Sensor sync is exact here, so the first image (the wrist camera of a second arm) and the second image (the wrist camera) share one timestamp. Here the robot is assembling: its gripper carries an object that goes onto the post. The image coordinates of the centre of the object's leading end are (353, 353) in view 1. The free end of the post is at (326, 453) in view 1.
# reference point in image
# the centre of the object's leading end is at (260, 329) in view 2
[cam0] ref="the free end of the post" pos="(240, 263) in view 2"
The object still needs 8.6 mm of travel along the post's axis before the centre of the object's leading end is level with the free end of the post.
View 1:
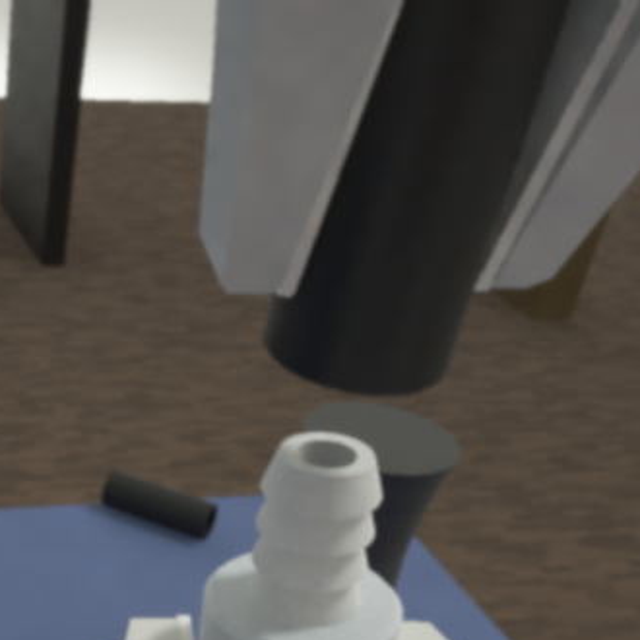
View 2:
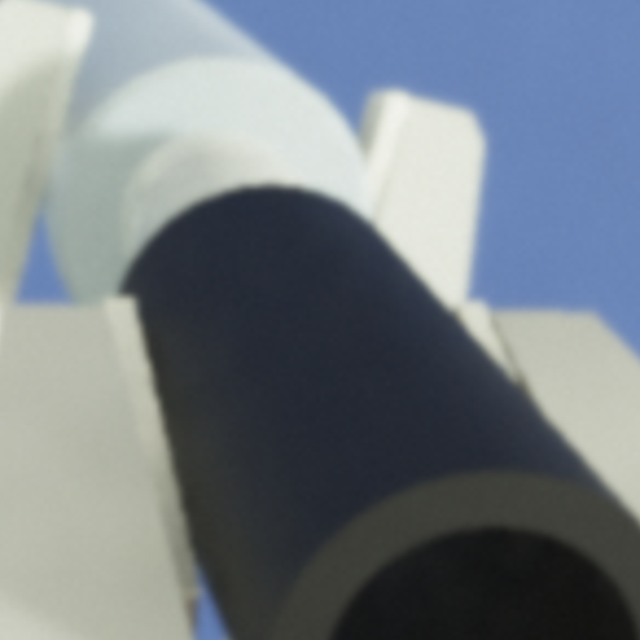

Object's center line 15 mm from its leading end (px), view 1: (414, 132)
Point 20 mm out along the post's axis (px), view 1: (372, 179)
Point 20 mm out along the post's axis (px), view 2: (297, 350)
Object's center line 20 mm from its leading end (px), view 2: (355, 478)
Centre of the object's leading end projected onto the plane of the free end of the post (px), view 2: (238, 293)
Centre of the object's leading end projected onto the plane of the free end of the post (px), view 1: (334, 462)
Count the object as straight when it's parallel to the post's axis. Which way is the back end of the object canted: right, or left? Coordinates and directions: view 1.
It's canted right.
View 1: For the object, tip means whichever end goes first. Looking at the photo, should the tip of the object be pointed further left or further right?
It should be pointed further right.
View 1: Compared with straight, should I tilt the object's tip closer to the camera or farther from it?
Closer to the camera.
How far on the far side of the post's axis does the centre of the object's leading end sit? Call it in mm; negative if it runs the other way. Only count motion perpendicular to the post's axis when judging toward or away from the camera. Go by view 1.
-1.2
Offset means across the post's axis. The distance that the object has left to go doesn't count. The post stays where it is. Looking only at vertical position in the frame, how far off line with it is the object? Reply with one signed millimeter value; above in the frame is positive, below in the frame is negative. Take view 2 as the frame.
-1.4 mm
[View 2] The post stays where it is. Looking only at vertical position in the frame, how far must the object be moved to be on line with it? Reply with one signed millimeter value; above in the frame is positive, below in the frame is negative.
+1.4 mm
